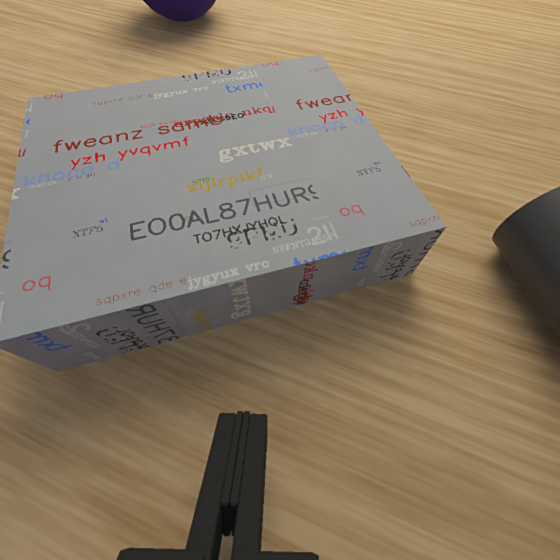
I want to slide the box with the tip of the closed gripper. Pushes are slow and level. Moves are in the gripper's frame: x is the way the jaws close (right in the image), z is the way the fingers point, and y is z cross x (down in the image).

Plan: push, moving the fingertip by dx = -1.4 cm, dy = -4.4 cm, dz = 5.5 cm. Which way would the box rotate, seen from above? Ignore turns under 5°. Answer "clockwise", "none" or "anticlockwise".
none

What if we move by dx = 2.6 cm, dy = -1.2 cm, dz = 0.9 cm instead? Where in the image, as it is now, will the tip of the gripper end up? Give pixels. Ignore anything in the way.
[330, 374]
